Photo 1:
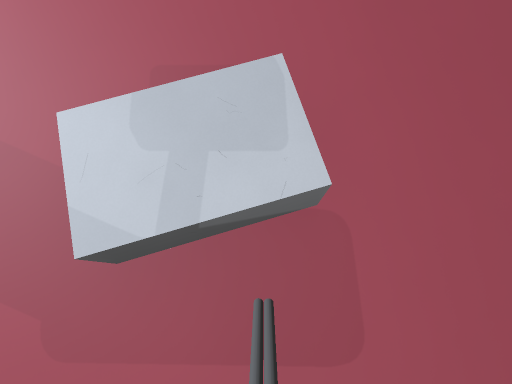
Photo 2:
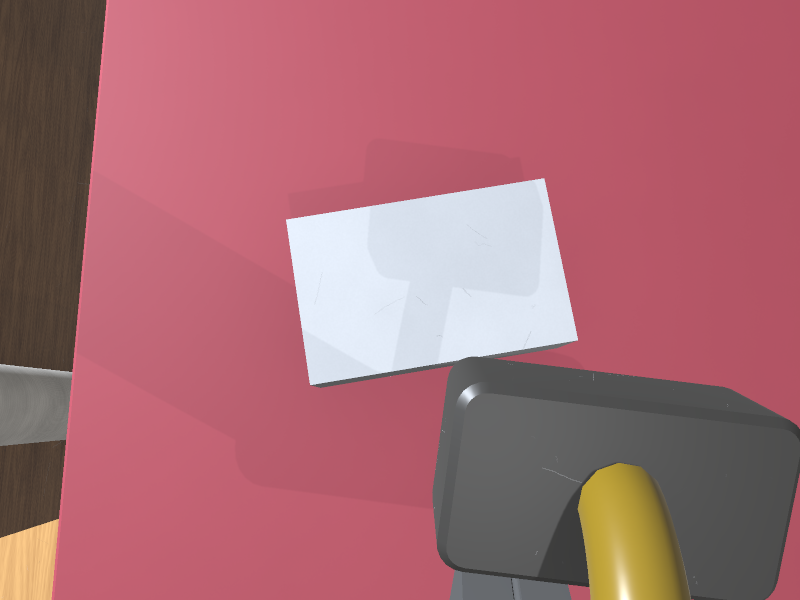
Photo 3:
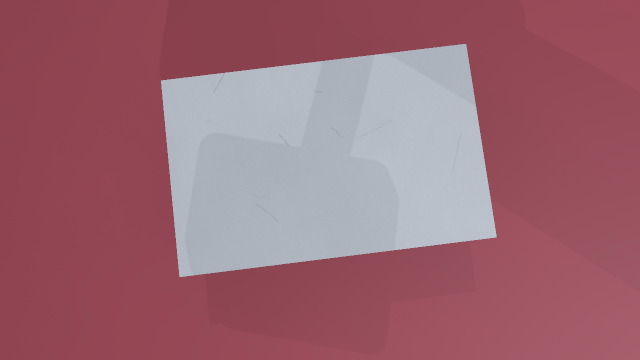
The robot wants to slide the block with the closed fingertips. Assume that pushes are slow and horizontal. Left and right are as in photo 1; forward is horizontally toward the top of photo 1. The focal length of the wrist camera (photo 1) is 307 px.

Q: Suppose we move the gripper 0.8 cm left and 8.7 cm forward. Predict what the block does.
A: It slides, and turns counterclockwise by about 40° (seen from above).
